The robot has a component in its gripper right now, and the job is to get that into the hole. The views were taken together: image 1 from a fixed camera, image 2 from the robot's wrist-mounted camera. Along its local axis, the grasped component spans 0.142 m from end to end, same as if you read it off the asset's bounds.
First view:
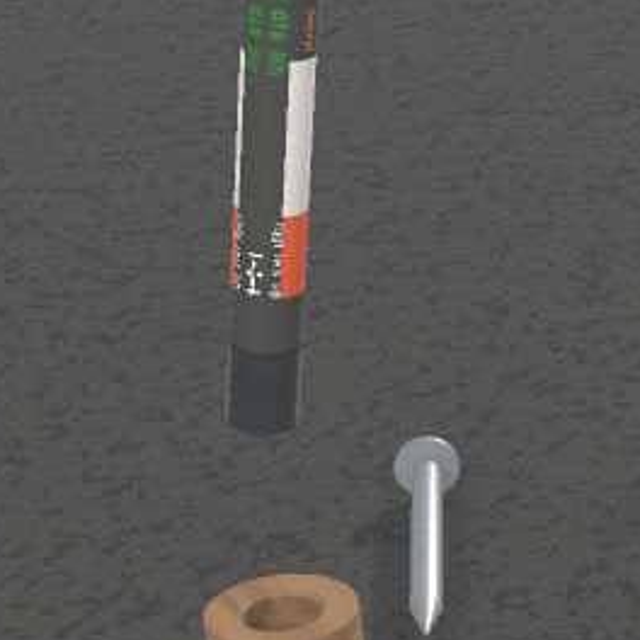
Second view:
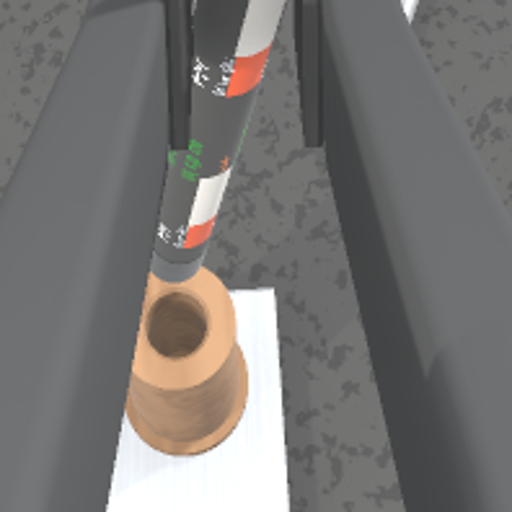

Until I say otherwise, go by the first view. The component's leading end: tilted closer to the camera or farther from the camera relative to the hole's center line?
farther
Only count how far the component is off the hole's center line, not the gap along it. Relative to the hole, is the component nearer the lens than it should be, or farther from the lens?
Farther
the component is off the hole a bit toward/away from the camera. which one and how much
away, 3.2 mm
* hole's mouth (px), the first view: (281, 609)
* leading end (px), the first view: (261, 425)
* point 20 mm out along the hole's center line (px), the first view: (267, 489)
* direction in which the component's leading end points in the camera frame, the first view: [-0.13, 0.89, 0.43]
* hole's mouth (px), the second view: (175, 323)
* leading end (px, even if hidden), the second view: (174, 252)
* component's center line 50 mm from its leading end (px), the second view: (198, 159)
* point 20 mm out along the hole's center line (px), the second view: (170, 288)
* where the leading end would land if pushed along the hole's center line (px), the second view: (181, 306)
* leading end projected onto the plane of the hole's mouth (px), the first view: (280, 599)
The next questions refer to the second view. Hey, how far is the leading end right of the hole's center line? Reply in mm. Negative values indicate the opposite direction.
1.5
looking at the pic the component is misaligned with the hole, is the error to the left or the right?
to the right
